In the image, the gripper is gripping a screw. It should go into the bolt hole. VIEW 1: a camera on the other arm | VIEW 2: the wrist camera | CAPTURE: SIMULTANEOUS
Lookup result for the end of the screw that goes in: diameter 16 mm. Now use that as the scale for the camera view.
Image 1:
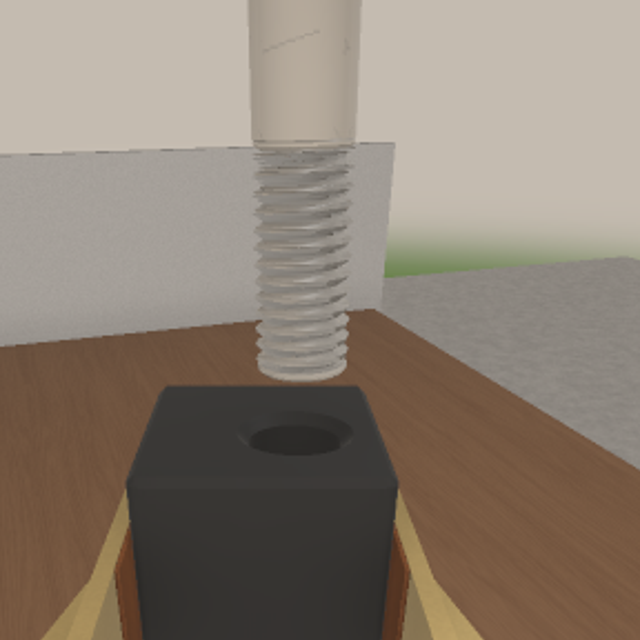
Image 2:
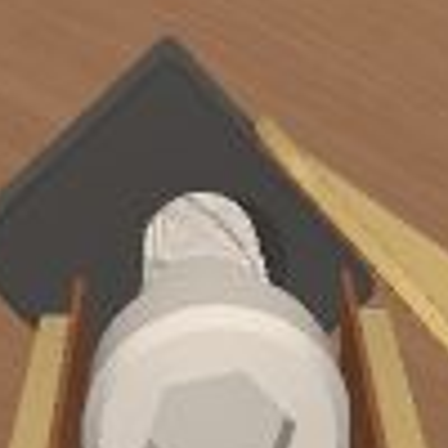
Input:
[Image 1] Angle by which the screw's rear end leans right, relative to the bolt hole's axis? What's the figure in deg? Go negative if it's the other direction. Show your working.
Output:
Leading end at (301, 367)
50 mm back along its center line: (304, 12)
If it were straight, that would be at (312, 13)
The difference has a component of 7.7 px left
At about 7.27 px/mm, that's 7.7 / 7.27 = 1.1 mm
Its rear end leans asin(1.1 / 50) = 1° that way, so its leading end points right
Answer: -1
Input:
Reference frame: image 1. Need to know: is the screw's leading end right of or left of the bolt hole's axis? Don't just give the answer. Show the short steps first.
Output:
Leading end at (301, 367), bolt hole at (295, 431)
Gap along the axis ≈ 9.8 mm
Pushed straight in, it lands at (300, 421)
Its miss has a component of 4.8 px right
Scale that way ≈ 5.6 px/mm
Offset = 4.8 / 5.6 = 0.9 mm
Answer: Right
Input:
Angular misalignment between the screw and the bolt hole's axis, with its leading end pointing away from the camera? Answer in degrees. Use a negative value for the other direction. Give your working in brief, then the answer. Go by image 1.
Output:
If it were straight, the screw would be seen about 73° from end-on
It's seen about 72° from end-on
Its rear end leans 73 - 72 = 1° towards the camera, so its leading end points away from the camera
Answer: 1
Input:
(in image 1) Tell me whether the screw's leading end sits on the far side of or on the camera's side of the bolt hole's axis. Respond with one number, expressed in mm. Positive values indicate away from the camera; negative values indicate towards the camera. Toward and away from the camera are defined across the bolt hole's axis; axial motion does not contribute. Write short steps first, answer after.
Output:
Image 1: leading end at (301, 367), bolt hole at (295, 431)
Image 2: leading end at (200, 247), bolt hole at (217, 263)
Let g be the gap along the axis, d the offset away from image 1's camera, and s the offset to the right in image 1
s ≈ 0.9 mm
In image 1 it looks 11.1 mm out along the axis: 0.93 g + 0.37 d = 11.1
In image 2 it looks -2.5 mm out along the axis: 0.23 g - 0.84 d - 0.49 s = -2.5
Solving: g = 9.9 mm, d = 5.2 mm
Answer: 5.2
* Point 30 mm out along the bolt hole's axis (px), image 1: (299, 249)
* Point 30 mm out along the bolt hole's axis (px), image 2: (225, 317)
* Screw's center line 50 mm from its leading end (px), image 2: (211, 365)
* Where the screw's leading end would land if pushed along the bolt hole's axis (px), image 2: (199, 233)
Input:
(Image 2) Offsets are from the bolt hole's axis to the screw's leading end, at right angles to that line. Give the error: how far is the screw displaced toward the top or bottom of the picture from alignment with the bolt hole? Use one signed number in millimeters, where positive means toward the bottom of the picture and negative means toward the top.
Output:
-4.6 mm
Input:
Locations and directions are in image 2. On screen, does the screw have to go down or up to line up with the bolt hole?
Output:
Down
